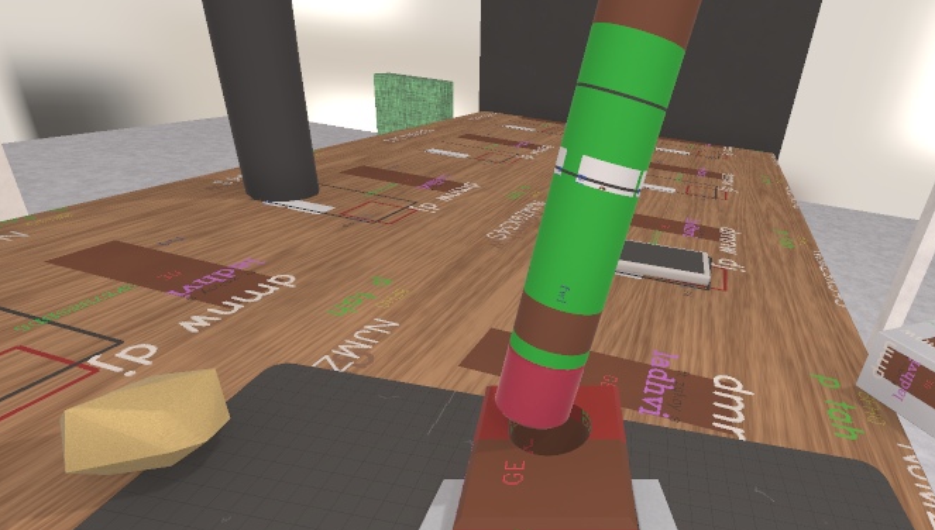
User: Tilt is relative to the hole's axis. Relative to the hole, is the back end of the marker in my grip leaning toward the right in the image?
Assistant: Yes
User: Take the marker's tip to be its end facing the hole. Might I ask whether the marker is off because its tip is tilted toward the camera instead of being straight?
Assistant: Yes
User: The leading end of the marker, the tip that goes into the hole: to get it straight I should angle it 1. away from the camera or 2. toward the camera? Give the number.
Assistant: 1
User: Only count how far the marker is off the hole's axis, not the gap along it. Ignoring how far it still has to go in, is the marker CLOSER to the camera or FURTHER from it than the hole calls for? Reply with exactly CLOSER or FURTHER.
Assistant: FURTHER
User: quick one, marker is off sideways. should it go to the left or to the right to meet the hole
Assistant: to the right
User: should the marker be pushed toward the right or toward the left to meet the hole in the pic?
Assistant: toward the right
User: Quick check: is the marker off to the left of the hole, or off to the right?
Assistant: It's off to the left.
